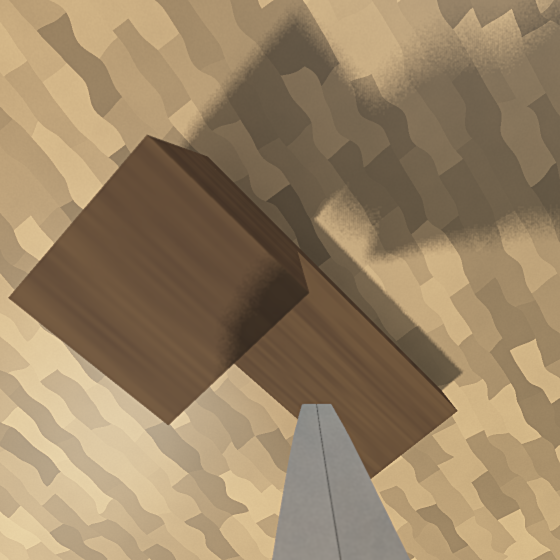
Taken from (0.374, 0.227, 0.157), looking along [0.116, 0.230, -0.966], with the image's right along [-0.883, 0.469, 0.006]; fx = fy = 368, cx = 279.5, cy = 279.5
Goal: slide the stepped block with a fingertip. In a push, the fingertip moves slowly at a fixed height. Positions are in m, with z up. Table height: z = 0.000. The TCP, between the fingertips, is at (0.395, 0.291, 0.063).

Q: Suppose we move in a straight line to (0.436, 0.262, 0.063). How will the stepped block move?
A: It slides, and turns clockwise by about 15° (seen from above).

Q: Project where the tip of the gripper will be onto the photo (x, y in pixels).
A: (143, 395)
